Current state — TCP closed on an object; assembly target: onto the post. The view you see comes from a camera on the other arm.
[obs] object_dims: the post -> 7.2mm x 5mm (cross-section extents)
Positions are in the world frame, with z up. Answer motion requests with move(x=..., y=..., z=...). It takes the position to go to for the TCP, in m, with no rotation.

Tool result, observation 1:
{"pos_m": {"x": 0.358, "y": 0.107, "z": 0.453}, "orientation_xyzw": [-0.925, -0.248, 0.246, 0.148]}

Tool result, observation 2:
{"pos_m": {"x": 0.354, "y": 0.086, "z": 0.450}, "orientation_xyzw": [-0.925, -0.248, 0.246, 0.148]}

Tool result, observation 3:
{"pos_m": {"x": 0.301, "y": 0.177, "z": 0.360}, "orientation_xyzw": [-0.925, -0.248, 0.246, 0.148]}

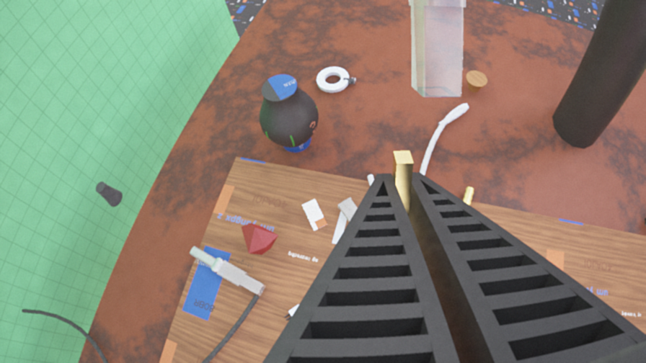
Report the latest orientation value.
[-0.925, -0.248, 0.246, 0.148]

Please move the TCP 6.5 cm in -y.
move(x=0.301, y=0.112, z=0.360)
